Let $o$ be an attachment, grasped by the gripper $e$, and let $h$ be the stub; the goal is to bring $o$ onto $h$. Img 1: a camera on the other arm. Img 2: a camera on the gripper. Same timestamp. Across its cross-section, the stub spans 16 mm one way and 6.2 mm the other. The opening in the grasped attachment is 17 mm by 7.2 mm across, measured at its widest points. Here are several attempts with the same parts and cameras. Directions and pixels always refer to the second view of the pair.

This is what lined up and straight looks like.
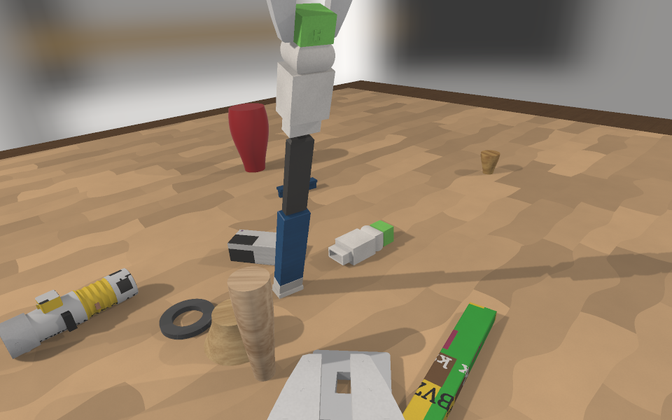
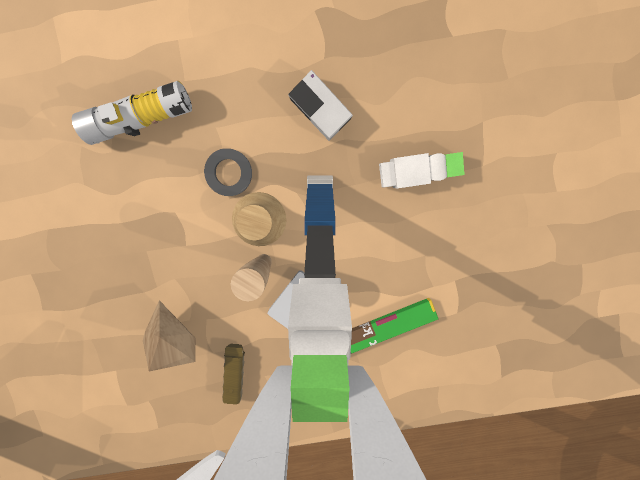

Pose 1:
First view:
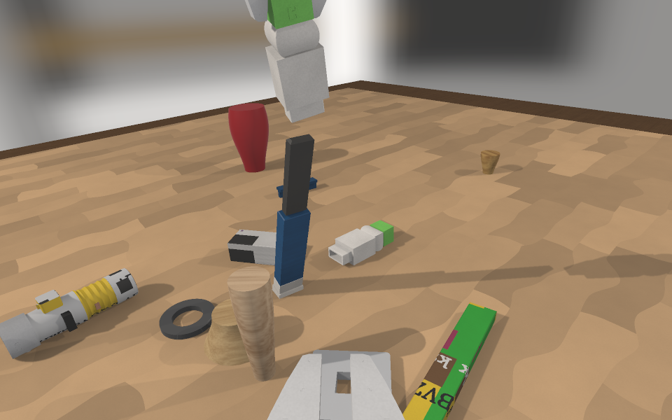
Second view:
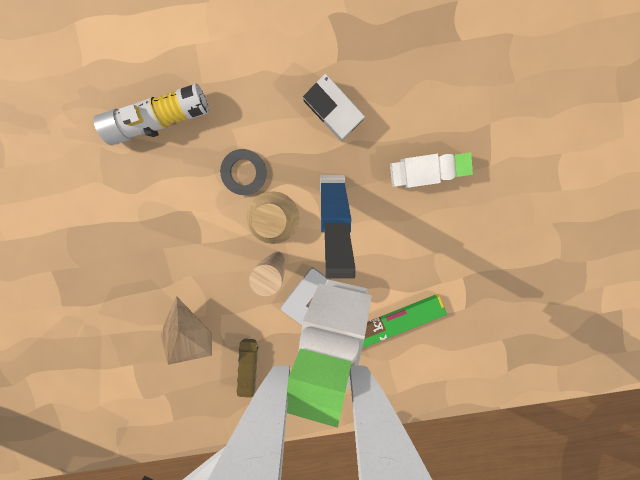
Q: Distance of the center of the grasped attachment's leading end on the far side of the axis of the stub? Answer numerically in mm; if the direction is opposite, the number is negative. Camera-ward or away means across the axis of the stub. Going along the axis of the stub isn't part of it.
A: 0.0

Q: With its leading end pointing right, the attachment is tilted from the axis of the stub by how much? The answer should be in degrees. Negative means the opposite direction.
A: 12.6
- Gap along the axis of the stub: 15.6 mm

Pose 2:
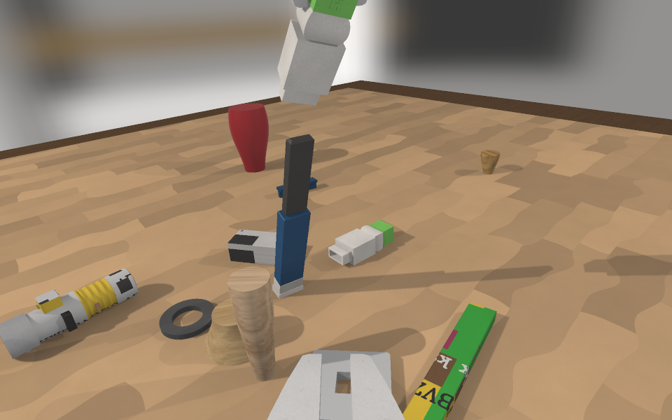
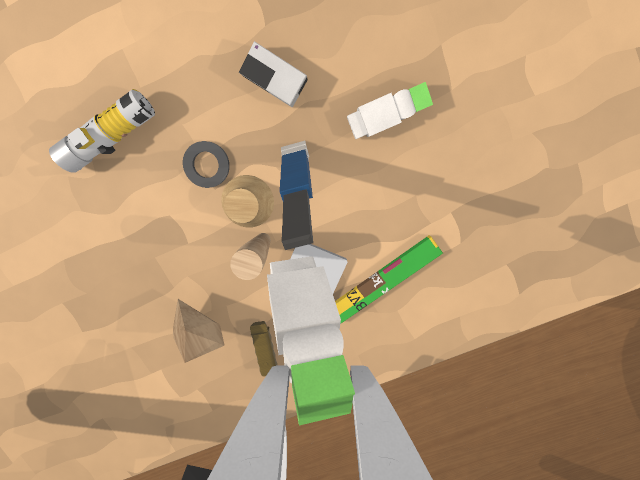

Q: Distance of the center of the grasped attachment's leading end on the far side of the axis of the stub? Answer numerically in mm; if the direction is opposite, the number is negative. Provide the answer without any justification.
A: -3.0

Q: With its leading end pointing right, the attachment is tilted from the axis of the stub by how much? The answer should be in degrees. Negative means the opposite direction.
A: -9.7
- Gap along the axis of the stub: 24.0 mm

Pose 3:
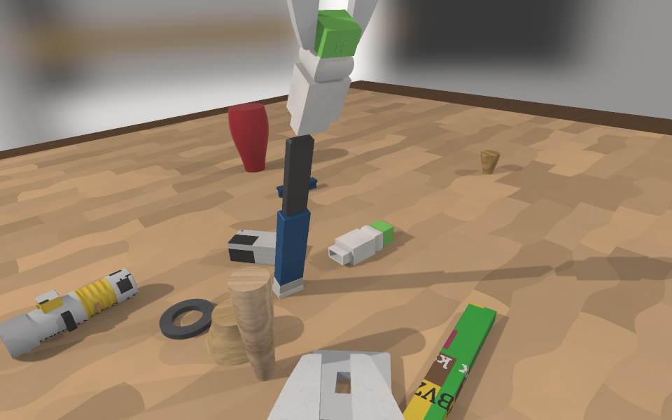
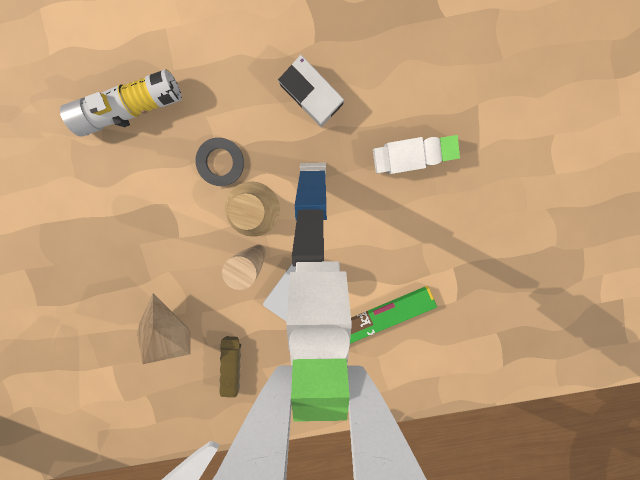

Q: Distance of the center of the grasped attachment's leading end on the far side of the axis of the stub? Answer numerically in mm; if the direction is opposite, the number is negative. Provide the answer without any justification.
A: 0.1

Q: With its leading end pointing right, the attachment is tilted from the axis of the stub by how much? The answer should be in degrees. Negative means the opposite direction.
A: -1.4
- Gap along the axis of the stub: 5.7 mm

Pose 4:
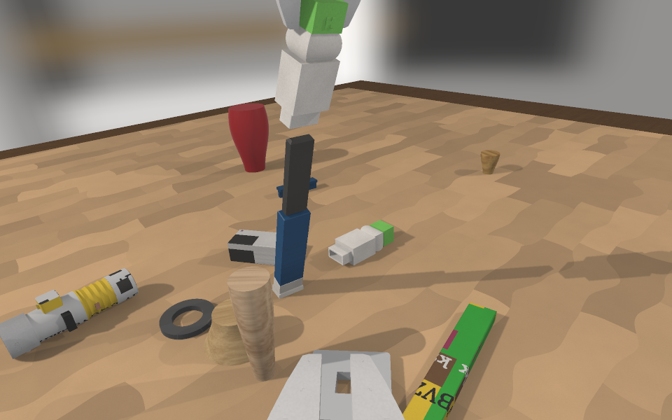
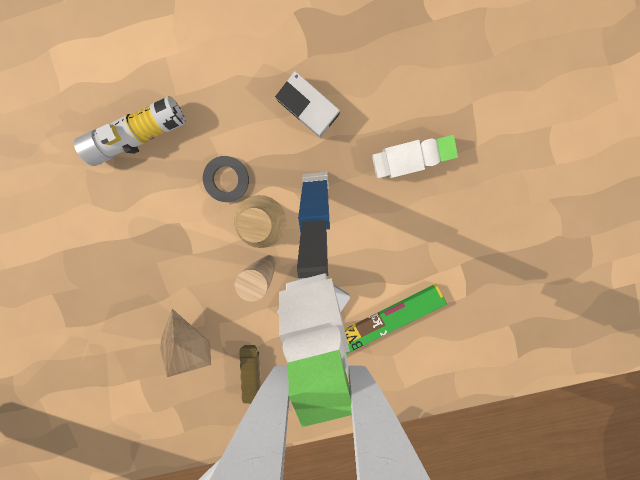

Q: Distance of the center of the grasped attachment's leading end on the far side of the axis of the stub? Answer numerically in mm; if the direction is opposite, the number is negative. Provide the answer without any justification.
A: 0.3

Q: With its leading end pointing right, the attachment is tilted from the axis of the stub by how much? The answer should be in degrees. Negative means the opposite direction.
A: -5.9
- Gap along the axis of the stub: 10.7 mm

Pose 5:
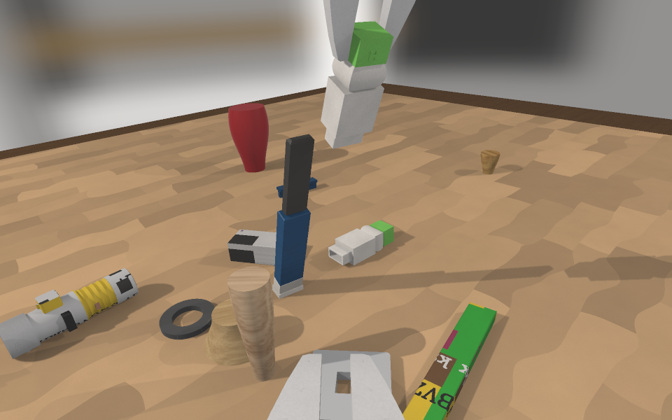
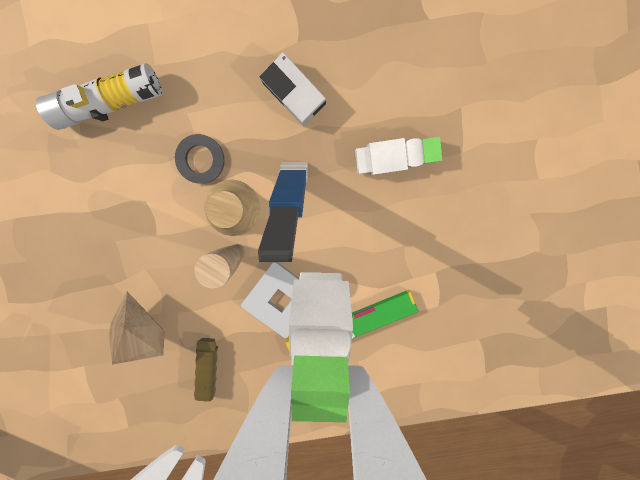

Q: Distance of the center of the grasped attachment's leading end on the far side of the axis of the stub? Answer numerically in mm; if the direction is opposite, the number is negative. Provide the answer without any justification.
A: 10.0
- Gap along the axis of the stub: 0.6 mm
